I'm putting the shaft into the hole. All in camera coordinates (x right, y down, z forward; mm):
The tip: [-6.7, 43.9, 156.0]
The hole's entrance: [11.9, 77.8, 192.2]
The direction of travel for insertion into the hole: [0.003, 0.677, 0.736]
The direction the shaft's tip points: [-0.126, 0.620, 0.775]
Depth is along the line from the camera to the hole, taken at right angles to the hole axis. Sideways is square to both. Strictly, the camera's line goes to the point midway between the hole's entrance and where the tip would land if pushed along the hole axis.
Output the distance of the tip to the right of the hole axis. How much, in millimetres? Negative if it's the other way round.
-18.4

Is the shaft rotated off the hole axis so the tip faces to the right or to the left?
Left

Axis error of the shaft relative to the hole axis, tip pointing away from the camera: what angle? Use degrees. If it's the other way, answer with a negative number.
4
